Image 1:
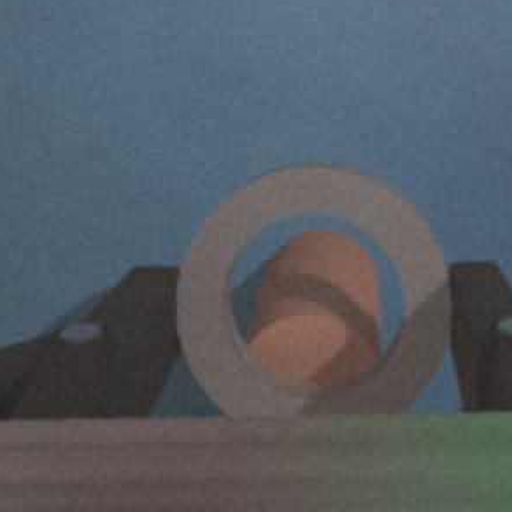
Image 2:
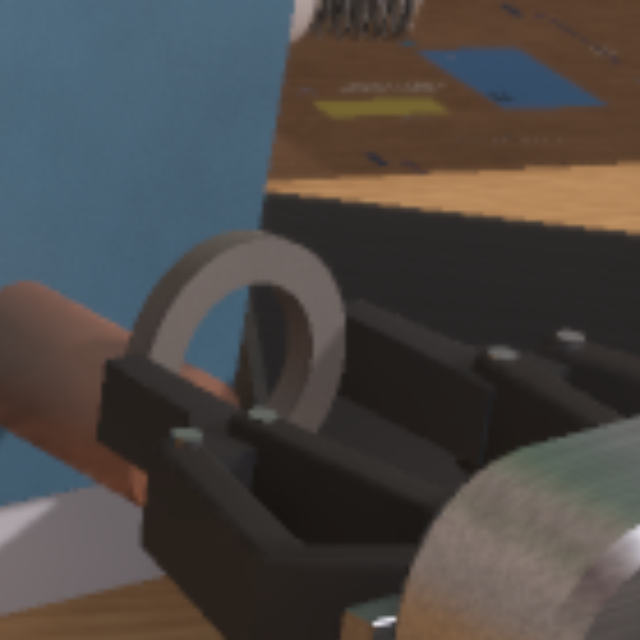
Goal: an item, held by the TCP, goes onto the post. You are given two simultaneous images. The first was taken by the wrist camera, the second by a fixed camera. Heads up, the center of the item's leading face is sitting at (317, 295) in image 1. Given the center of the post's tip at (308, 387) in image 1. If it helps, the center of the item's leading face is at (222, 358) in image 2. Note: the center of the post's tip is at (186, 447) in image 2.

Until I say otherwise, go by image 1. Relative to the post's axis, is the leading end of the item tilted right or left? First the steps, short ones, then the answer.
Leading end at (317, 295)
10 mm back along its center line: (309, 314)
If it were straight, that would be at (314, 321)
The difference has a component of 5.1 px left
At about 7.03 px/mm, that's 5.1 / 7.03 = 0.7 mm
Its back end leans asin(0.7 / 10) = 4° that way, so its leading end points right
So: Right
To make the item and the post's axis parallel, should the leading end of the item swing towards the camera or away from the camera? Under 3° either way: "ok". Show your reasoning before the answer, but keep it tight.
Leading end at (317, 295)
10 mm back along its center line: (309, 314)
If it were straight, that would be at (314, 321)
The difference has a component of 6.2 px towards the camera
At about 6.85 px/mm, that's 6.2 / 6.85 = 0.9 mm
Its back end leans asin(0.9 / 10) = 5° that way, so its leading end points away from the camera
So: Towards
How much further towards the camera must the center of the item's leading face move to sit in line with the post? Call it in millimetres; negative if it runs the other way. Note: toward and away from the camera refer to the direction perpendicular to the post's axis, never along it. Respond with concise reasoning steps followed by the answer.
Image 1: leading end at (317, 295), post at (308, 387)
Image 2: leading end at (222, 358), post at (186, 447)
Let g be the gap along the axis, d the offset away from image 1's camera, and s the offset to the right in image 1
s ≈ -0.4 mm
In image 1 it looks -13.1 mm out along the axis: 0.44 g + 0.9 d = -13.1
In image 2 it looks -1.8 mm out along the axis: 0.76 g + 0.26 d + 0.6 s = -1.8
Solving: g = 3.5 mm, d = -16.3 mm
So: -16.3
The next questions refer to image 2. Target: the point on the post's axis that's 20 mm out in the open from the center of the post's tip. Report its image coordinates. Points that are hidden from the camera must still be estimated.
(271, 495)
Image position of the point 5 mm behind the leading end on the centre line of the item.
(242, 366)
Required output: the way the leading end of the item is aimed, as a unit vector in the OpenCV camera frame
[-0.59, -0.42, 0.69]
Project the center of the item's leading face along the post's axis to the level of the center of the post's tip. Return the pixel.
(207, 350)
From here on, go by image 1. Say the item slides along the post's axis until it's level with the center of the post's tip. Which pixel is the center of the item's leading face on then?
(318, 286)
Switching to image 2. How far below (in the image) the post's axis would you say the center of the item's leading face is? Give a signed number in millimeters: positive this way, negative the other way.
-14.8
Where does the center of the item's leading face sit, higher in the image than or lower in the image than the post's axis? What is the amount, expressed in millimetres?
Higher, 14.8 mm
